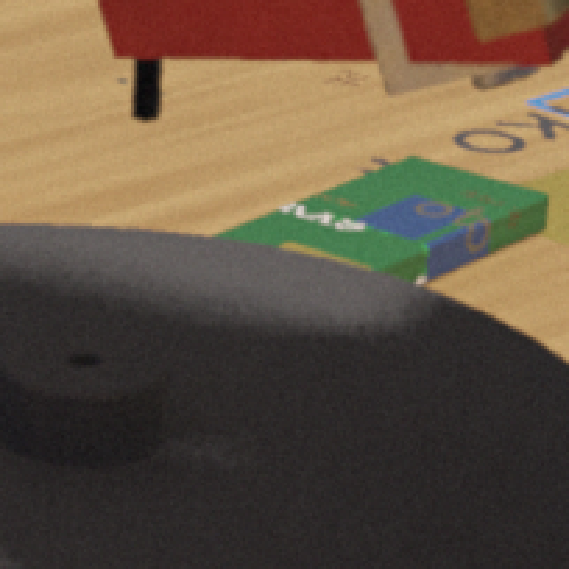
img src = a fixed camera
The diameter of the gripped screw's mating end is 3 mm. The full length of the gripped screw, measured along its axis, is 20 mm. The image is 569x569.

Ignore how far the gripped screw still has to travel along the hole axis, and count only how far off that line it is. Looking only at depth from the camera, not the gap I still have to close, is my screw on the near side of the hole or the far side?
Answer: It's on the near side.
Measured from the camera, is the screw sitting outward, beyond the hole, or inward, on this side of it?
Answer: Inward
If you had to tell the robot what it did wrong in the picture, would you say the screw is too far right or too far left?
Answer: I'd say it's too far right.
